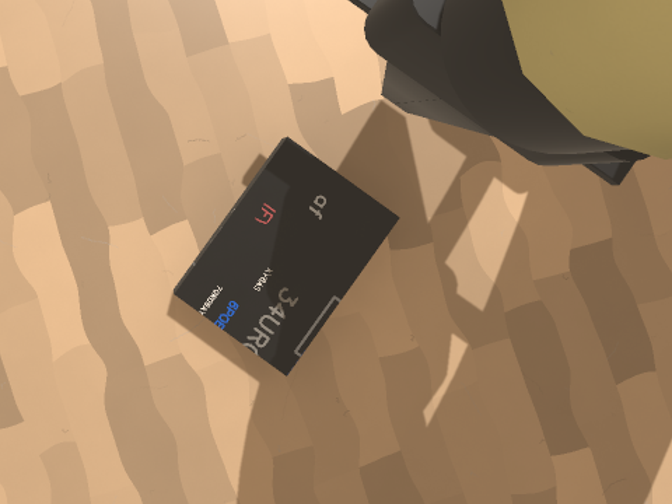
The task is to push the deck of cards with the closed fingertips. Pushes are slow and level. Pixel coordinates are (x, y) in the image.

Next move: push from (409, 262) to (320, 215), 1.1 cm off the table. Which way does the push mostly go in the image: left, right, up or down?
left

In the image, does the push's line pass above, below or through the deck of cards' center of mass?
Above it

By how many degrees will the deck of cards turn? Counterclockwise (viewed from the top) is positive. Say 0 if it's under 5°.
28
